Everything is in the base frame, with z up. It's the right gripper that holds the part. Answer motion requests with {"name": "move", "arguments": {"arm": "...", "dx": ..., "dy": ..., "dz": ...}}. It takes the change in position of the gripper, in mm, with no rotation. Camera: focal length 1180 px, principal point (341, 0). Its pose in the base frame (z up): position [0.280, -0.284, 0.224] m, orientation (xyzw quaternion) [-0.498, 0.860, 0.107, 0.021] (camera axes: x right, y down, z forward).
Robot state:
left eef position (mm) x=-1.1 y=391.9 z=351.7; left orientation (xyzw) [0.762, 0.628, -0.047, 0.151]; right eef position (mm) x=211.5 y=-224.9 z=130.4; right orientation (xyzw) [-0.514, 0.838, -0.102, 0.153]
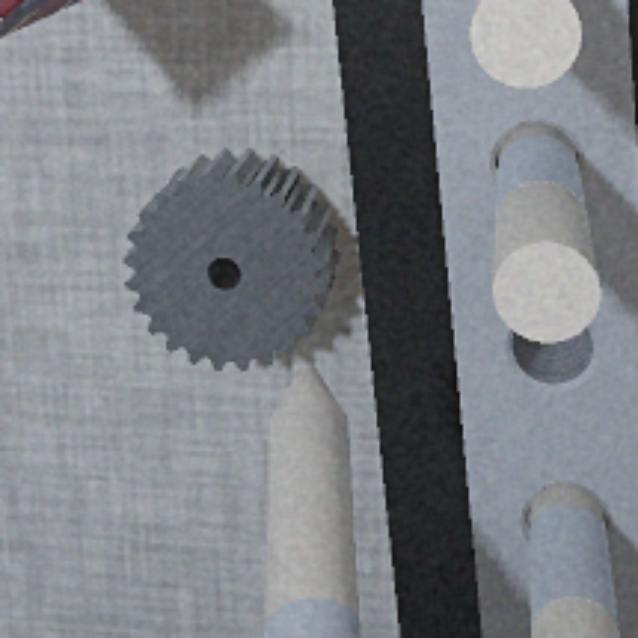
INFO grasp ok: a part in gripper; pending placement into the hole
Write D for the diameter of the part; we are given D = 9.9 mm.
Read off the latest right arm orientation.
[-0.514, 0.838, -0.102, 0.153]

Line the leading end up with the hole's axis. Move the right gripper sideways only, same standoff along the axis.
{"name": "move", "arguments": {"arm": "right", "dx": -12.4, "dy": -29.3, "dz": 0.0}}
